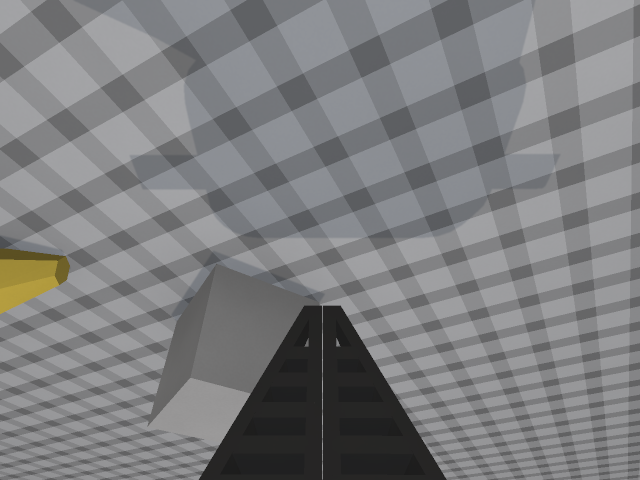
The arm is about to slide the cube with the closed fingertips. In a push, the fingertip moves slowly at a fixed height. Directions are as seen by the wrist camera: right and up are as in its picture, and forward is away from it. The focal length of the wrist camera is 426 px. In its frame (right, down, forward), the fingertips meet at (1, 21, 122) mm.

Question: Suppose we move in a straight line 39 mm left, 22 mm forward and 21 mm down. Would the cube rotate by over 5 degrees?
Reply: Yes

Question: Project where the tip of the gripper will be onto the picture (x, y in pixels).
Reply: (205, 364)

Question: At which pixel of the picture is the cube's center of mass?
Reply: (238, 360)

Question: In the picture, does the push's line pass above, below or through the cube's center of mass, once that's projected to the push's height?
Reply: Above it
